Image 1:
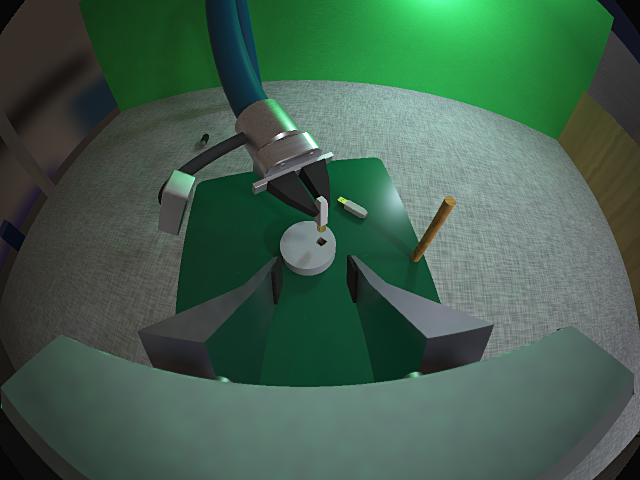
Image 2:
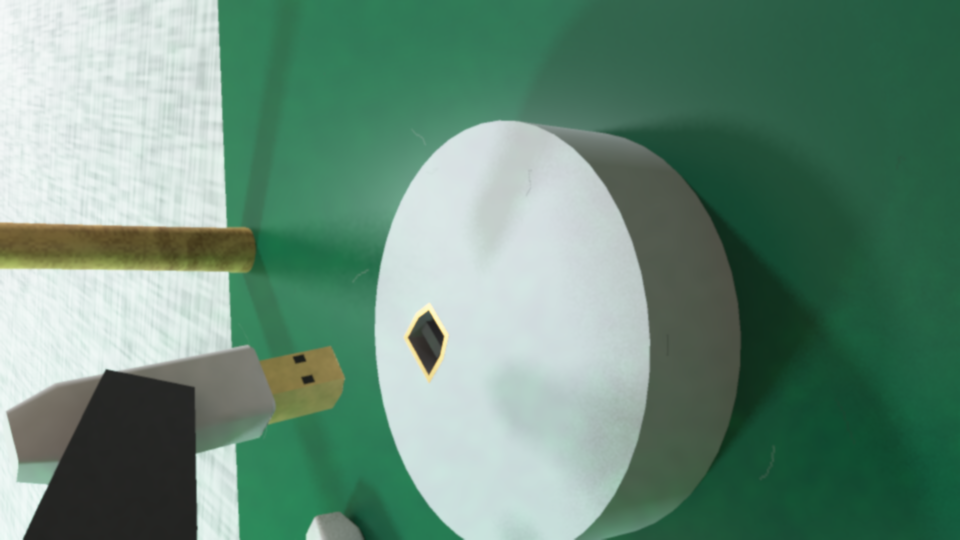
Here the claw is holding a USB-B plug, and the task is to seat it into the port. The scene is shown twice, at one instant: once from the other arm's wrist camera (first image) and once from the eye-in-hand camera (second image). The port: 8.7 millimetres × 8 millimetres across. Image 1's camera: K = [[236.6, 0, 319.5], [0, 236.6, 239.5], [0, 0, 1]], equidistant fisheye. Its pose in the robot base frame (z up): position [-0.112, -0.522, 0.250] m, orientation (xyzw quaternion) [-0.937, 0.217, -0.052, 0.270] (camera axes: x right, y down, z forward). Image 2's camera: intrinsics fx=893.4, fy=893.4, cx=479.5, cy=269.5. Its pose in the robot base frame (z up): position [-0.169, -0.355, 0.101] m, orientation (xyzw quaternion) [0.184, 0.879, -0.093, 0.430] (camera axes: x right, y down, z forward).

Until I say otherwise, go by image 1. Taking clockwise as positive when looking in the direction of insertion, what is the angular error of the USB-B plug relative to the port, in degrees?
12°
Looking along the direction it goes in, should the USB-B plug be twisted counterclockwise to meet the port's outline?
Yes.
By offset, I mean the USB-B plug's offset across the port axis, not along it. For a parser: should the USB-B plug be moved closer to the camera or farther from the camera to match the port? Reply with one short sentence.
It should be moved closer to the camera.
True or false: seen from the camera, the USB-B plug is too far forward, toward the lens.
False
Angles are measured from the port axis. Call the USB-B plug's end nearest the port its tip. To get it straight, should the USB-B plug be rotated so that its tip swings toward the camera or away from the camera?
Away from the camera
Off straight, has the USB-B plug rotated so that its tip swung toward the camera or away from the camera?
Toward the camera
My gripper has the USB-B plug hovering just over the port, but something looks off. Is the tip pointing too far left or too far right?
Too far left.
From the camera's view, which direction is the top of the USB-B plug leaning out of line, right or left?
Right
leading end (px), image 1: (321, 230)
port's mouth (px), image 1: (321, 241)
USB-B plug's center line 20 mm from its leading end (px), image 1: (321, 216)
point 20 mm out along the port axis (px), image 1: (321, 232)
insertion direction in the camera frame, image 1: [0.02, 0.53, 0.85]
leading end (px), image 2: (331, 373)
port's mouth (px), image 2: (427, 339)
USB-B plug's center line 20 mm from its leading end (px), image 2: (202, 403)
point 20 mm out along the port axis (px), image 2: (317, 345)
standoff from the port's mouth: 17.6 mm
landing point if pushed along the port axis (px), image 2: (427, 366)
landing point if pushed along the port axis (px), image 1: (321, 238)
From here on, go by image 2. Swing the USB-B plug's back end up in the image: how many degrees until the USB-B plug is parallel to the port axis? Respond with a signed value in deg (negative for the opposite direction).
8
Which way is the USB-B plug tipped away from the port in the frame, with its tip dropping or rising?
rising
